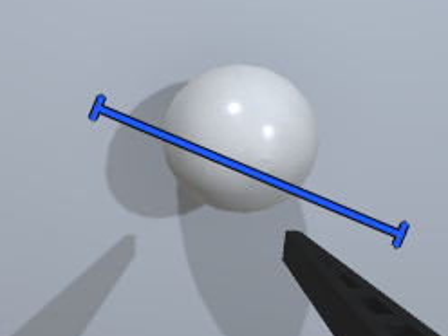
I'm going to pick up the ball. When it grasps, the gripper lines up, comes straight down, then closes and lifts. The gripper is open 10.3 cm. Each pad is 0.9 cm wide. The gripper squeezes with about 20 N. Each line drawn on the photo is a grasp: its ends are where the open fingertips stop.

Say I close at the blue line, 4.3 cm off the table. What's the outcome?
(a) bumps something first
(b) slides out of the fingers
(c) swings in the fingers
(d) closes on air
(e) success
b
